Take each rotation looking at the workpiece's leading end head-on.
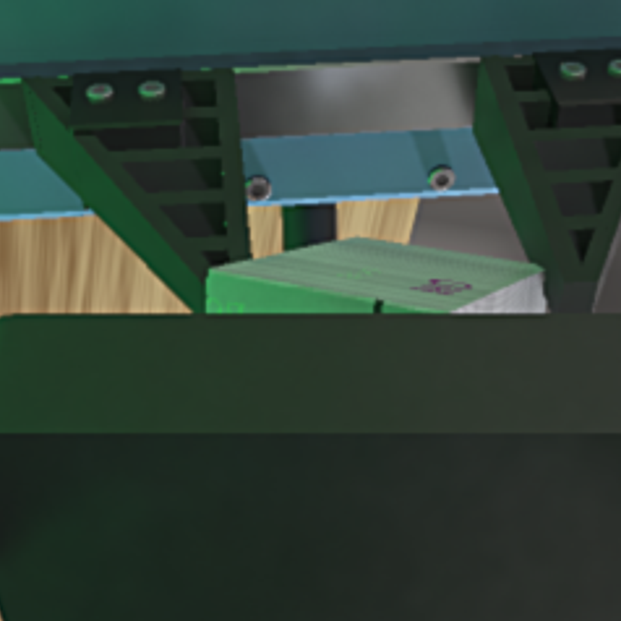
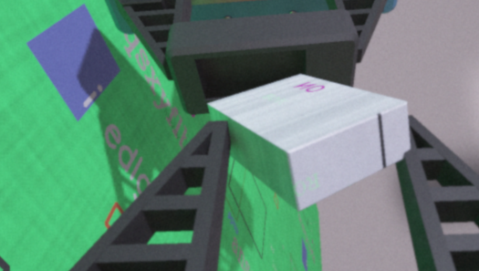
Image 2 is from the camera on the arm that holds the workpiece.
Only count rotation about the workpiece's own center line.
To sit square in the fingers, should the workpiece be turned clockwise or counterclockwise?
counterclockwise
